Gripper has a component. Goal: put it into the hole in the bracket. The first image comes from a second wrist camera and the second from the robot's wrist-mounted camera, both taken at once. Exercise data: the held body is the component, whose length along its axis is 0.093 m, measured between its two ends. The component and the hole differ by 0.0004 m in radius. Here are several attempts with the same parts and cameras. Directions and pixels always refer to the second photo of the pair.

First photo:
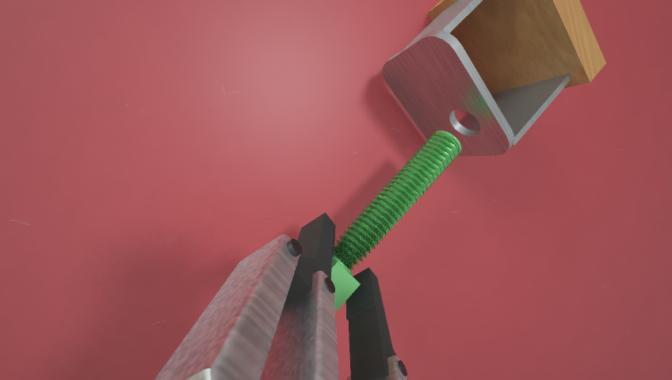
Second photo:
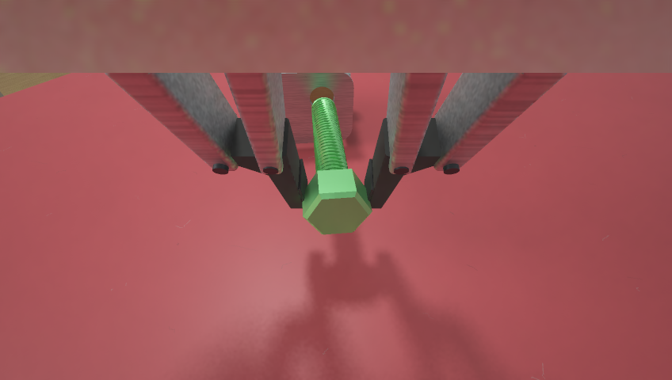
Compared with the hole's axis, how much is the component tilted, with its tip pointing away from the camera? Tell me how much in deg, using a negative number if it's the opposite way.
0
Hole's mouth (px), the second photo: (322, 98)
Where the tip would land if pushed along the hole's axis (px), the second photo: (322, 98)
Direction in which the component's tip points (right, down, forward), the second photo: [-0.10, -0.69, 0.72]
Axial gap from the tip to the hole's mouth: 13.5 mm

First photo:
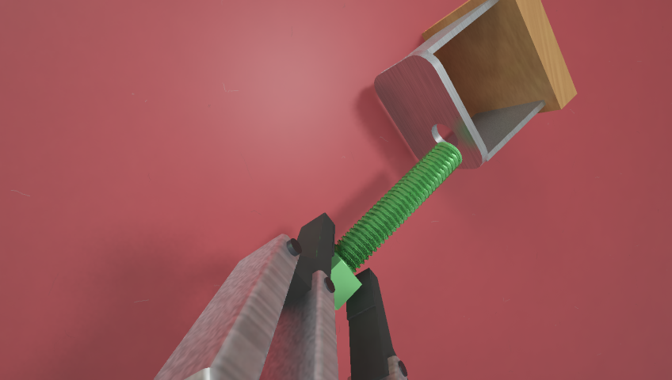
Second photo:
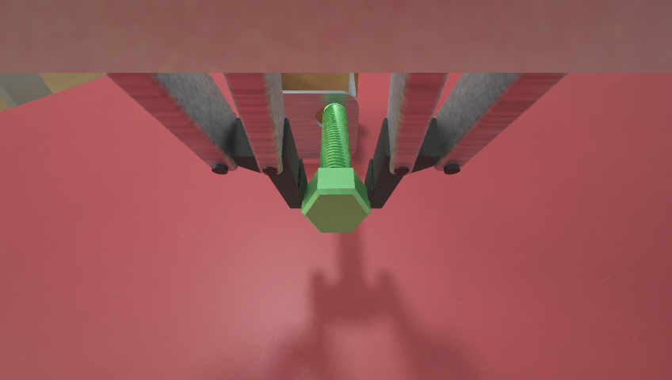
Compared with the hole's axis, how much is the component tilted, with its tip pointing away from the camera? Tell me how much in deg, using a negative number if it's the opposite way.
3
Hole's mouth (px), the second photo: (327, 118)
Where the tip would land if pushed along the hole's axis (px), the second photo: (334, 108)
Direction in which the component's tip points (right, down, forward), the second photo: [-0.01, -0.64, 0.76]
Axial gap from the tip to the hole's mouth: 8.0 mm
